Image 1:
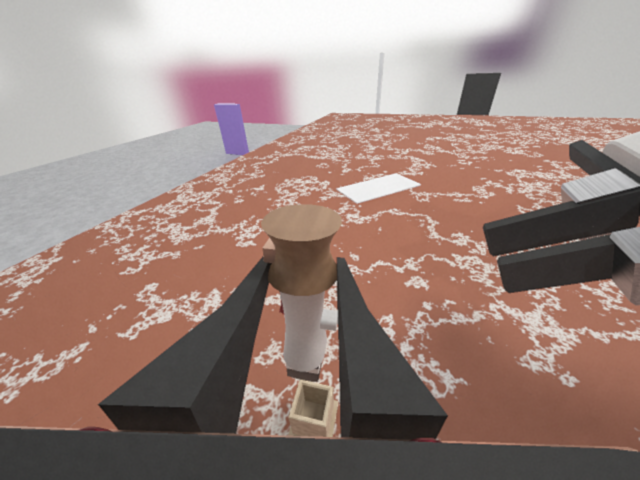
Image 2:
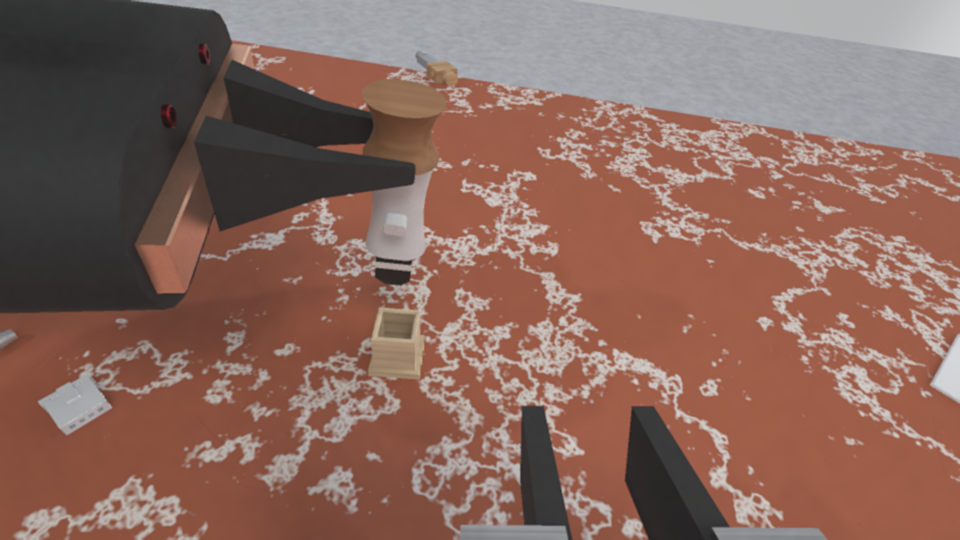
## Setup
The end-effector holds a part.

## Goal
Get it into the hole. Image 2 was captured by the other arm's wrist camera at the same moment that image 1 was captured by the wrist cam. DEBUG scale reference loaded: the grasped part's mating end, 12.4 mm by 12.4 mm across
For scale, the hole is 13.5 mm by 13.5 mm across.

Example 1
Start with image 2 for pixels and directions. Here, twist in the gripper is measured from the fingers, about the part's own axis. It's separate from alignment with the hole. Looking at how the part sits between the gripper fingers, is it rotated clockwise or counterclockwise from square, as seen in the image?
Clockwise

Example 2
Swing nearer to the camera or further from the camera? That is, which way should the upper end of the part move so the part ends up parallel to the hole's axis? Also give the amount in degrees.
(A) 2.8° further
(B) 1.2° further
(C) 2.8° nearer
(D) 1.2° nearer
A

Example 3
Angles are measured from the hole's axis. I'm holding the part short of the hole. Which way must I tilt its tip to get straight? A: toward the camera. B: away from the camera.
A

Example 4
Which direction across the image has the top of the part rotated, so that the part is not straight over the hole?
Right

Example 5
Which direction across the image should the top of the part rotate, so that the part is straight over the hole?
Left

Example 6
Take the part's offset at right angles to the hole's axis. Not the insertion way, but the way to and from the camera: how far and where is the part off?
0.7 mm too far from the camera

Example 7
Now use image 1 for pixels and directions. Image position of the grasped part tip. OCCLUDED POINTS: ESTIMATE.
(306, 374)

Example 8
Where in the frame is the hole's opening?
(311, 401)

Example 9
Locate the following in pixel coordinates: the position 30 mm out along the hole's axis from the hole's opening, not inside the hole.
(307, 367)

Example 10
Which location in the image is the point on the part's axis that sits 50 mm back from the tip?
(303, 281)

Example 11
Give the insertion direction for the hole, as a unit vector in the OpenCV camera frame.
[0.04, 0.82, 0.57]

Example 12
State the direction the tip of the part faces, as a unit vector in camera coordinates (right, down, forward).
[-0.01, 0.86, 0.51]

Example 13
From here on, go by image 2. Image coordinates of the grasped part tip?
(393, 279)

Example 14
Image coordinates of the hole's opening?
(396, 324)

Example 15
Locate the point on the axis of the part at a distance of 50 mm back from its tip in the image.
(400, 166)

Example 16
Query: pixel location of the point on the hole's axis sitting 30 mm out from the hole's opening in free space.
(393, 271)

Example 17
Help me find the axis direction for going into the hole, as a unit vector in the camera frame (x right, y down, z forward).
[-0.09, 0.73, 0.68]

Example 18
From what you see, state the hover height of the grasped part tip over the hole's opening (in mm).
25.1 mm

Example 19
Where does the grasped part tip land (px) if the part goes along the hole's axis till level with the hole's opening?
(395, 322)

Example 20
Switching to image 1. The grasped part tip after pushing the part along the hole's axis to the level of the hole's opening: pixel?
(310, 401)

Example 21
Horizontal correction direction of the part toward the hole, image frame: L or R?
R

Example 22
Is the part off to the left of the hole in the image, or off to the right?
It's off to the left.
